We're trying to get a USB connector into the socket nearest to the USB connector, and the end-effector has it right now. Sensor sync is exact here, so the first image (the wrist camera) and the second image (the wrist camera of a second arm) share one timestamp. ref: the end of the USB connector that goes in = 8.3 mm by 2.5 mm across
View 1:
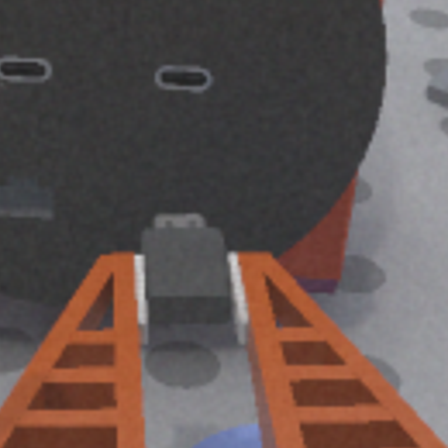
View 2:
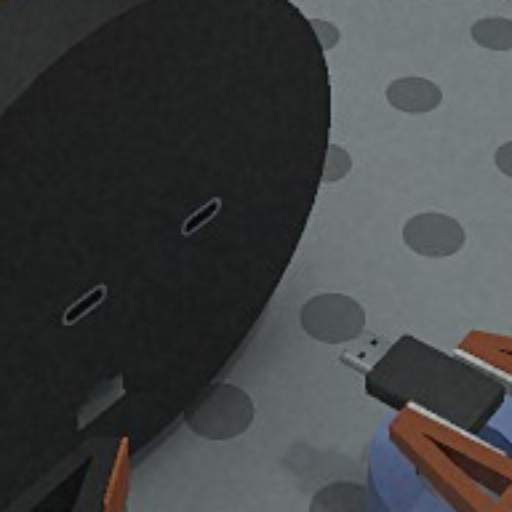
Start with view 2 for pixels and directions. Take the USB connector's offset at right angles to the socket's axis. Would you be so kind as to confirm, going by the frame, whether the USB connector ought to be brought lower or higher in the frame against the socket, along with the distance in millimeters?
Higher, 3.9 mm
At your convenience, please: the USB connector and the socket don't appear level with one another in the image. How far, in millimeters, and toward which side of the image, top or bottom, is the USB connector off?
Toward the bottom, 3.9 mm
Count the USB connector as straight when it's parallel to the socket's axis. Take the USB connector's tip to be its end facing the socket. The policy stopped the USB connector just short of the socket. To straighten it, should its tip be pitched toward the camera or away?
Its tip should be pitched toward the camera.
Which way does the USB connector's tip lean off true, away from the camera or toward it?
Away
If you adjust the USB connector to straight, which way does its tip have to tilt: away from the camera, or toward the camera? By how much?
Toward the camera, 2 degrees
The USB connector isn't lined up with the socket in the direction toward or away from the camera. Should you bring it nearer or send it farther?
Nearer
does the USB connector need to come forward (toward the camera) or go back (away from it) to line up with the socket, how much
forward, 5.8 mm
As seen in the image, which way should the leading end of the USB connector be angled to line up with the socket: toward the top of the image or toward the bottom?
top
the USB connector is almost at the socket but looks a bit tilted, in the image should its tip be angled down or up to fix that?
its tip should be angled up.
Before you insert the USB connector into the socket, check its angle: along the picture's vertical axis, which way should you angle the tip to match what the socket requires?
Up
